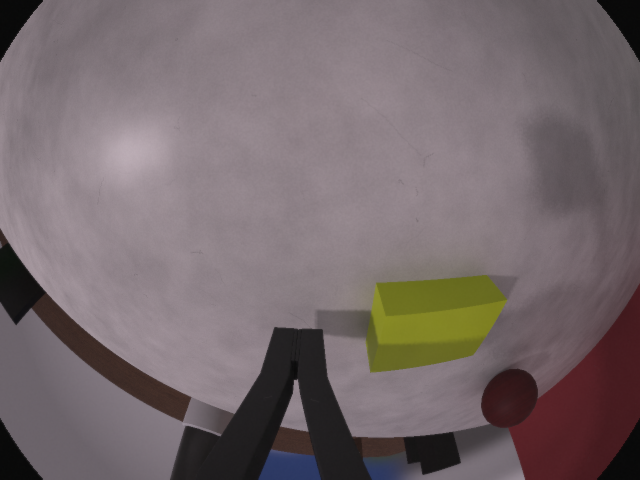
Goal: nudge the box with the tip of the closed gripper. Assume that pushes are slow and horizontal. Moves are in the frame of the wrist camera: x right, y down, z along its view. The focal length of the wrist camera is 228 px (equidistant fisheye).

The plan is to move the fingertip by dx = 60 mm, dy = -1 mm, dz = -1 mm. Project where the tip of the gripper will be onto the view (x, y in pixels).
(417, 334)

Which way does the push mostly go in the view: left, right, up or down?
right

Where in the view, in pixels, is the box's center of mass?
(433, 325)

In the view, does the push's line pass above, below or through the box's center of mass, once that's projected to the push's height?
Through it

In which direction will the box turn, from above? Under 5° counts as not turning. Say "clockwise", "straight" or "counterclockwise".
straight
